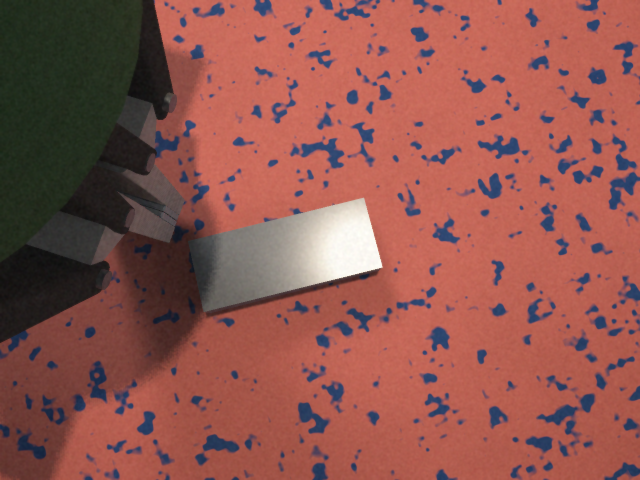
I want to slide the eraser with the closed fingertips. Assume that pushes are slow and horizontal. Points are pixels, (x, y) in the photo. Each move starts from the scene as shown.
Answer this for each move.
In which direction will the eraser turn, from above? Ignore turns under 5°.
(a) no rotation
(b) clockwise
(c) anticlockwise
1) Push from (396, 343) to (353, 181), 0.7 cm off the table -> c
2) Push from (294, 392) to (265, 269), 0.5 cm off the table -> b
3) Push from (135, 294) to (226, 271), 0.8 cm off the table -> a
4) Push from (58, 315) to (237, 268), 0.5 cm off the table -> a
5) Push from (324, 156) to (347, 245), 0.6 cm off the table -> b
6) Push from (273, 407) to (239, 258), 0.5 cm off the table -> b
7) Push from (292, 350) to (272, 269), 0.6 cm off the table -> b
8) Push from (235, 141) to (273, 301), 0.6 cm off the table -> c
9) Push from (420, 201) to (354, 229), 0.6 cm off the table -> a
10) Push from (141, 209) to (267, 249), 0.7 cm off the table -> c
